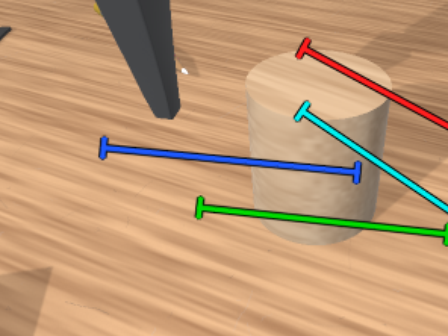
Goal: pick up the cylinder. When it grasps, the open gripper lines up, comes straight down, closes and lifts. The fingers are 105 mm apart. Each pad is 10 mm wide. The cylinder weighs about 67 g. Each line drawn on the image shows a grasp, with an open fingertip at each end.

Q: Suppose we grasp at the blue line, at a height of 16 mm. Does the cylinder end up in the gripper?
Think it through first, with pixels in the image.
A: Open fingertips: [103, 147] and [357, 172]
Way in: a finger hits the cylinder at [378, 81].
Answer: No
